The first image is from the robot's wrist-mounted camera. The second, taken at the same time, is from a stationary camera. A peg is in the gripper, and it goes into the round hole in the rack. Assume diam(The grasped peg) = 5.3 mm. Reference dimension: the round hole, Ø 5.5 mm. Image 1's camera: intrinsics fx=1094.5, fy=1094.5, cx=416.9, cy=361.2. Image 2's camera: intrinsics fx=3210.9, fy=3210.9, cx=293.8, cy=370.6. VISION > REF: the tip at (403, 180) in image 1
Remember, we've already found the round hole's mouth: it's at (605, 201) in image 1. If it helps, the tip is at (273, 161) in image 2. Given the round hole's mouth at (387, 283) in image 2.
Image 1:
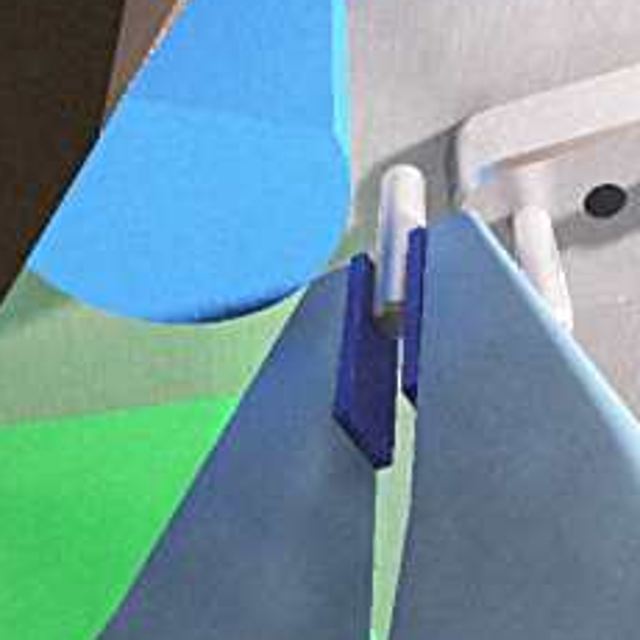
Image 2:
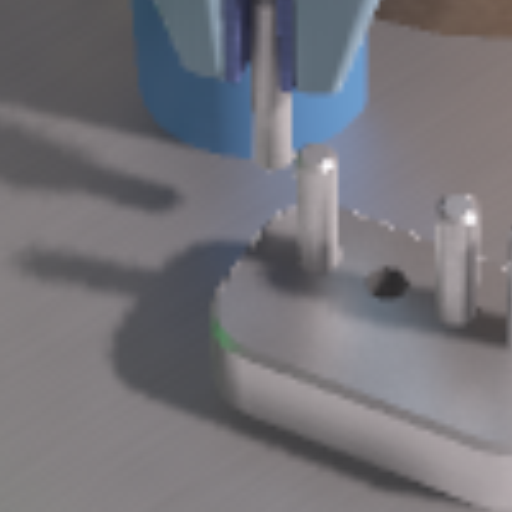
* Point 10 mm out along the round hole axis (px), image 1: (619, 252)
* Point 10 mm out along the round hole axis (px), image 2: (386, 231)
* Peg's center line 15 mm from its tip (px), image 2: (271, 72)
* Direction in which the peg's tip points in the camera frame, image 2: [0.01, 0.73, 0.69]
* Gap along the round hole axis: 0 mm
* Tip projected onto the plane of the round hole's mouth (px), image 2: (273, 163)
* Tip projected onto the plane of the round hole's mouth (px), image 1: (403, 178)
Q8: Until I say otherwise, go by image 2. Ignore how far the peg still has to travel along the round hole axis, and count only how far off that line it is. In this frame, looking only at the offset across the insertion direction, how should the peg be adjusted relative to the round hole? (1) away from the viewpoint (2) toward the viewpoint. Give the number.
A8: 2
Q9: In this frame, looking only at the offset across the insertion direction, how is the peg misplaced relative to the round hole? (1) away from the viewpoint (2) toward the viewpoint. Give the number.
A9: 1
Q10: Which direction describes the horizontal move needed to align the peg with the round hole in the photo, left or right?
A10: Right
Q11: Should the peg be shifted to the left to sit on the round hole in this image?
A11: No
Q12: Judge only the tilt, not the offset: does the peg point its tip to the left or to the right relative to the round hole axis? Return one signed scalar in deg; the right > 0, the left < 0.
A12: -1
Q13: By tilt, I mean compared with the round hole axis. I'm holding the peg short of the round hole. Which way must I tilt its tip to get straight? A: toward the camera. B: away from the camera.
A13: B
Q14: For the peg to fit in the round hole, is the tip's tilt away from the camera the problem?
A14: No
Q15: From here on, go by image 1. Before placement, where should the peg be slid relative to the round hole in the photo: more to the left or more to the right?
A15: It should be slid more to the right.
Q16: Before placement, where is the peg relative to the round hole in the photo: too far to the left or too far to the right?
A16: It's too far to the left.
